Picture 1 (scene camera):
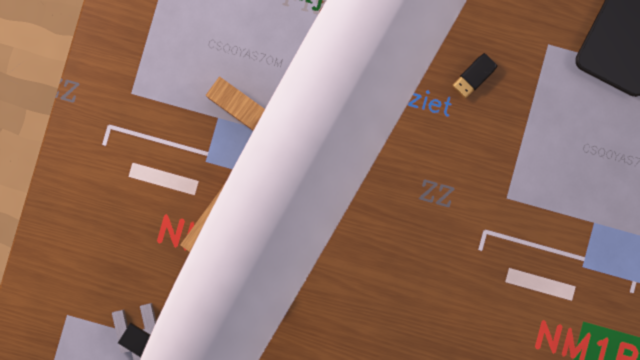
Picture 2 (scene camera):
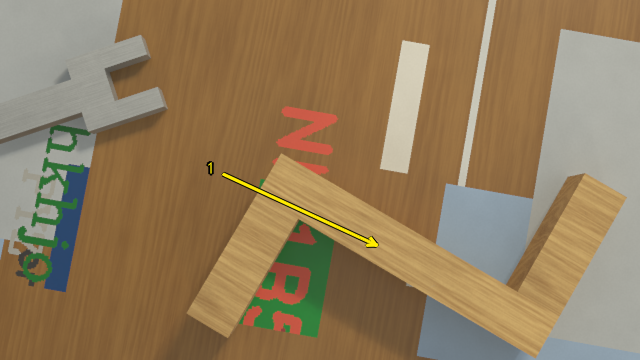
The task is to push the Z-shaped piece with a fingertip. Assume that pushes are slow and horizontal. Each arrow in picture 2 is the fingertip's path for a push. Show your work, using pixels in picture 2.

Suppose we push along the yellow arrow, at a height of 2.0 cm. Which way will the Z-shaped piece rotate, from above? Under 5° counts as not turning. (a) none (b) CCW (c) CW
Center of mass: (404, 254)
Path: (223, 174) to (376, 245)
Looking along the push, its line passes 0.2 cm right of the center of mass.
That leaves almost no lever to turn it.
Answer: a
